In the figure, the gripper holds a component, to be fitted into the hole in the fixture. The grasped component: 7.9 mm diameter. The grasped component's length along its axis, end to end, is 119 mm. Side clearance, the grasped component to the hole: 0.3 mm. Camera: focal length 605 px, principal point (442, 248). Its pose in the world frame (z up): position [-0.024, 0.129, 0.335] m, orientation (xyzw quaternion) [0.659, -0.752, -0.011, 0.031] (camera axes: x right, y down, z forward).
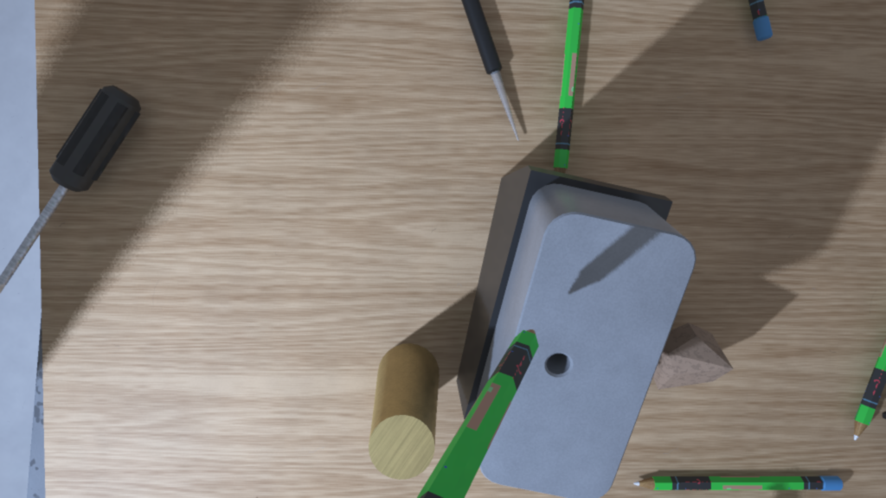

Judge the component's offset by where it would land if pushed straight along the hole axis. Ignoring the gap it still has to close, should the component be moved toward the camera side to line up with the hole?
No
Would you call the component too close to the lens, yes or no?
Yes
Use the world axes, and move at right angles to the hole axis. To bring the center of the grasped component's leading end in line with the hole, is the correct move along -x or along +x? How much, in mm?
-x, 20.8 mm
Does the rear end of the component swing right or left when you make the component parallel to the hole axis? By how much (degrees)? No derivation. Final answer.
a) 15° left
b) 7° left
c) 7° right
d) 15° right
d
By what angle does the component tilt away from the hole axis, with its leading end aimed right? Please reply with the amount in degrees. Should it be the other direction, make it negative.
+15
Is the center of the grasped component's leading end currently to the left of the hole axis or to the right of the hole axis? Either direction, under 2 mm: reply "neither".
left
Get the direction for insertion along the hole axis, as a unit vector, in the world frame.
[0.25, -0.09, -0.96]
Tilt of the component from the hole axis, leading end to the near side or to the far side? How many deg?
far side, 10°
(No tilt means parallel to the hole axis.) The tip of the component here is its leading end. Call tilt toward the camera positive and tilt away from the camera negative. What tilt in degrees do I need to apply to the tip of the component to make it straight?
+10°
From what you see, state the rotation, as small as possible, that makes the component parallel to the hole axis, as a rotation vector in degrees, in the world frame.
[16, -7, 5]
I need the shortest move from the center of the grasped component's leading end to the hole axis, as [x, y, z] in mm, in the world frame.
[-20.8, -9.1, -4.6]
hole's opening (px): (558, 364)
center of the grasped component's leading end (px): (533, 329)
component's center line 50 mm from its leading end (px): (495, 397)
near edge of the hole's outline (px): (555, 354)
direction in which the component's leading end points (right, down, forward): [0.33, -0.22, 0.92]
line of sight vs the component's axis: 23°
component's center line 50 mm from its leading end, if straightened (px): (556, 418)
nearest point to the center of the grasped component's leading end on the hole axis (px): (564, 383)
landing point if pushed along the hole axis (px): (528, 313)
